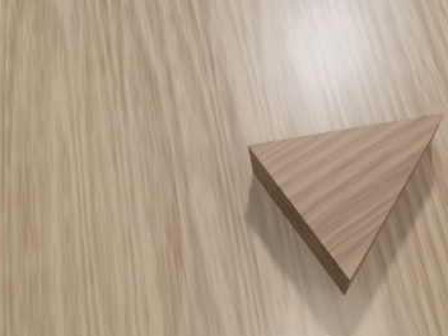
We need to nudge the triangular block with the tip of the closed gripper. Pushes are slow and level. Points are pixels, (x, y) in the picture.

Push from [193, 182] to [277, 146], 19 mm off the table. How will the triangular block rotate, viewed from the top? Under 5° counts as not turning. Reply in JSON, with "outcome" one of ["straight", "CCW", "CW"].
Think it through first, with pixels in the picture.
In the picture, it goes mostly right.
The center of mass is at [346, 188]. Projected to the push's height, it's at [347, 180].
The push's line passes above the center of mass.
Pushing right, above the center of mass, turns it clockwise.
Answer: {"outcome": "CW"}
